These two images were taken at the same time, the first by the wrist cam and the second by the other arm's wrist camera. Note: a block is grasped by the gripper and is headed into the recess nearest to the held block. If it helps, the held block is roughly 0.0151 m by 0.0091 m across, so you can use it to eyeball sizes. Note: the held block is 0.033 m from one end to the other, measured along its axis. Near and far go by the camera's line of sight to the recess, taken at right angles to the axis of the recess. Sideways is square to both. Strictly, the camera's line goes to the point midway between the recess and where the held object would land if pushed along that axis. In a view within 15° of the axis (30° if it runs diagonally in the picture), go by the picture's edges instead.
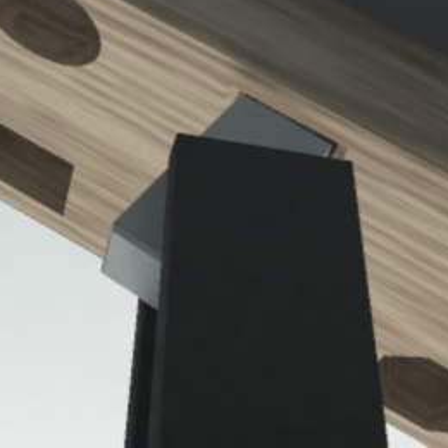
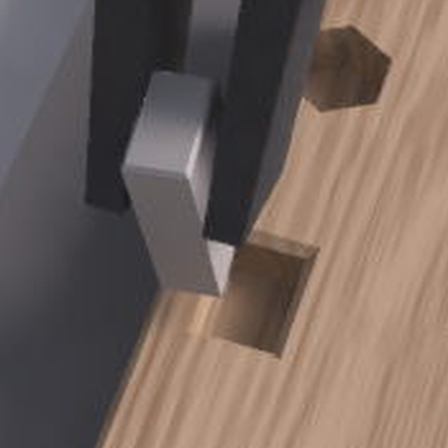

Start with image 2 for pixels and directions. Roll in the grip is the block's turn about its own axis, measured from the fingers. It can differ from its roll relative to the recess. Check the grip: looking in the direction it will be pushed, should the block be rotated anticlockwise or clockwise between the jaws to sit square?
It should be rotated clockwise between the jaws.

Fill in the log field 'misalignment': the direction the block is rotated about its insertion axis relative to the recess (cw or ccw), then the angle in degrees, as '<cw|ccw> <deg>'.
ccw 3.9

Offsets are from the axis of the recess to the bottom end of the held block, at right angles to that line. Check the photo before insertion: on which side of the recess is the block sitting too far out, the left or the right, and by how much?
The left, 7.6 mm

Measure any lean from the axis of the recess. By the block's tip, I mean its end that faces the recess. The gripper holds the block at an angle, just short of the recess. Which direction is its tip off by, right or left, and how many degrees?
Right, 8.0 degrees

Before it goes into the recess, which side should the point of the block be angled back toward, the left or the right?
It should be angled back toward the left.

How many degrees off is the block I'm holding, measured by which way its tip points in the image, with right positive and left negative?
8.0°

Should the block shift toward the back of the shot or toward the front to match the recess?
Toward the front

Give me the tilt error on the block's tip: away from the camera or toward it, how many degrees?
Away from the camera, 4.6°

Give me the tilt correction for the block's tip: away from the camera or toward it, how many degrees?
Toward the camera, 4.6°

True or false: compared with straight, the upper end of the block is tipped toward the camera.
True
